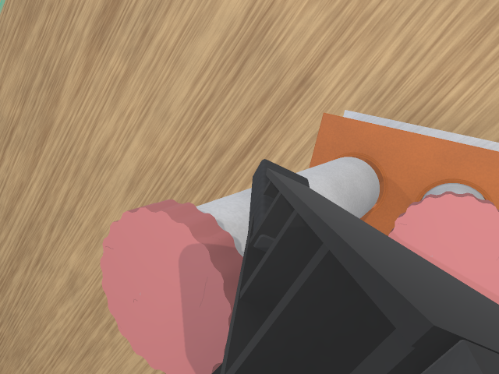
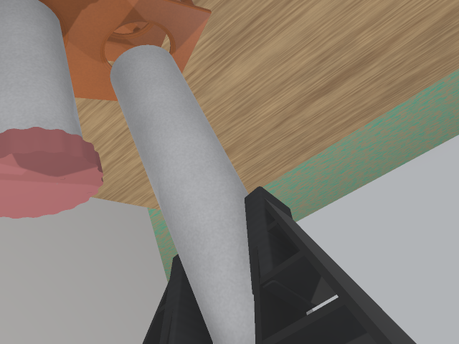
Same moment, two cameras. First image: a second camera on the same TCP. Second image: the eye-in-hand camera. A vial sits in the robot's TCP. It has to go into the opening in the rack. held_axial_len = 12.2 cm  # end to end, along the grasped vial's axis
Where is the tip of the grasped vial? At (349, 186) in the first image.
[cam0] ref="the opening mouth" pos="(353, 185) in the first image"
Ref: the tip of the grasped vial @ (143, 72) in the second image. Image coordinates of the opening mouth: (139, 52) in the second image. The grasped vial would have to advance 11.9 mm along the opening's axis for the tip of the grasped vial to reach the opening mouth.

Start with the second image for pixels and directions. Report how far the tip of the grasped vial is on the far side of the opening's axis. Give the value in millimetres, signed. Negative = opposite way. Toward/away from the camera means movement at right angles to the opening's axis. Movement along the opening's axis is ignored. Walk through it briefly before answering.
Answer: The second image: tip at (143, 72), opening at (139, 52)
The first image: tip at (349, 186), opening at (353, 185)
Let g be the gap along the axis, d the offset away from the second image's camera, and s the offset to the right in the second image
s ≈ -1.1 mm
In the second image it looks 8.2 mm out along the axis: 0.66 g + 0.75 d = 8.2
In the first image it looks -0.2 mm across the axis (down is positive): -0.99 d - 0.16 s = -0.2
Solving: g = 12.0 mm, d = 0.4 mm
=> 0.4

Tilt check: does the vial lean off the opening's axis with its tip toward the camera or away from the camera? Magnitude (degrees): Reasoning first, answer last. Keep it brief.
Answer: If it were straight, the vial would be seen about 44° from end-on
It's seen about 41° from end-on
Its tail end leans 44 - 41 = 3° toward the camera, so its tip points away from the camera
=> away, 3°

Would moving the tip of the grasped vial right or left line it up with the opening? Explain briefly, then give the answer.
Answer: Tip at (143, 72), opening at (139, 52)
Gap along the axis ≈ 11.9 mm
Pushed straight in, it lands at (137, 53)
Its miss has a component of 2.5 px left
Scale that way ≈ 2.27 px/mm
Offset = 2.5 / 2.27 = 1.1 mm
=> right
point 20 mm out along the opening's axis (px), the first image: (342, 189)
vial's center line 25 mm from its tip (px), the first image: (330, 197)
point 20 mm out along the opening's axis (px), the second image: (150, 84)
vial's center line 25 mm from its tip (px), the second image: (162, 112)
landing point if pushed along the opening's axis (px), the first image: (354, 184)

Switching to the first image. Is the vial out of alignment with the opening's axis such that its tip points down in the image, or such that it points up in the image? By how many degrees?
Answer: up, 5°
